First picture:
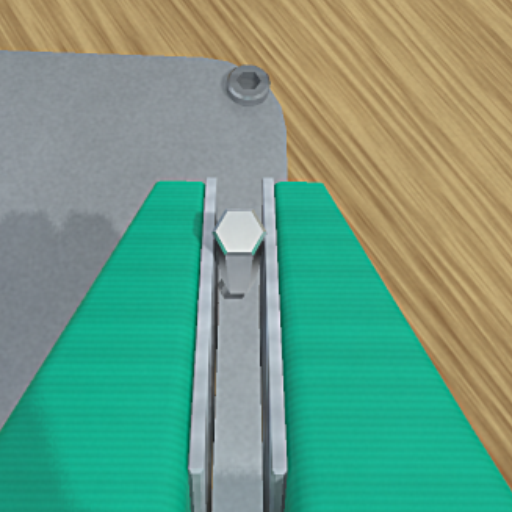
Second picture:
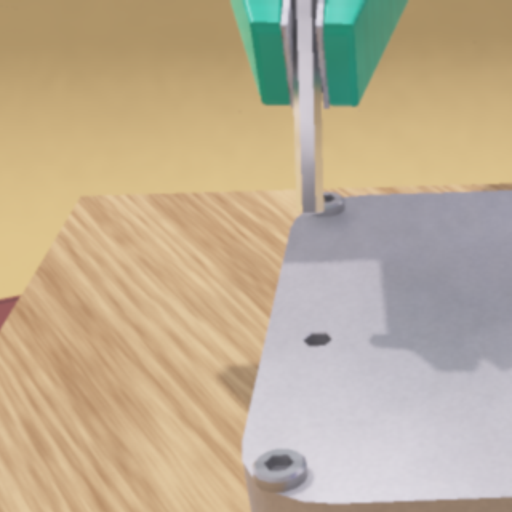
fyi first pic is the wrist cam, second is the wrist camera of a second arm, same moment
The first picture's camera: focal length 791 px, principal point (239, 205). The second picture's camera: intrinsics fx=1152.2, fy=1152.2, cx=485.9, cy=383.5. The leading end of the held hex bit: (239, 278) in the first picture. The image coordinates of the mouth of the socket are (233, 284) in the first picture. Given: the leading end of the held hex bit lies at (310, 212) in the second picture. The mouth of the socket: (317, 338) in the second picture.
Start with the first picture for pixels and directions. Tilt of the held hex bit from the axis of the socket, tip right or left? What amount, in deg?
Right, 0.8°

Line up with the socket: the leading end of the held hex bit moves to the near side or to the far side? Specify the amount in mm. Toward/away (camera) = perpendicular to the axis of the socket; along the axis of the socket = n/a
Far side, 6 mm

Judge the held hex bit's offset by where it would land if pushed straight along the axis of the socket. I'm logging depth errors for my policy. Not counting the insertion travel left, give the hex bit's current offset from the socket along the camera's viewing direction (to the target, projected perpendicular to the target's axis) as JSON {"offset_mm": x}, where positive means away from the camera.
{"offset_mm": -6}

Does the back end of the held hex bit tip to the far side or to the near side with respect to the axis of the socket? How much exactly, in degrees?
Near side, 17.1°

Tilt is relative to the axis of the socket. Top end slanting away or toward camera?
toward
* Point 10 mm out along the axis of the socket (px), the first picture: (236, 252)
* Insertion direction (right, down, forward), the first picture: [-0.05, 0.47, 0.88]
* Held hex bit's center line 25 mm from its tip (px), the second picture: (305, 22)
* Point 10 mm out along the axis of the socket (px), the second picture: (310, 276)
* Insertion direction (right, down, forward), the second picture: [0.01, 0.83, 0.55]
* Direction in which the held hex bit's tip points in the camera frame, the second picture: [-0.02, 0.96, 0.28]
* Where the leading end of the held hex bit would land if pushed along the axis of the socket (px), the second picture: (321, 316)
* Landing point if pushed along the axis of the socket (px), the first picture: (232, 330)
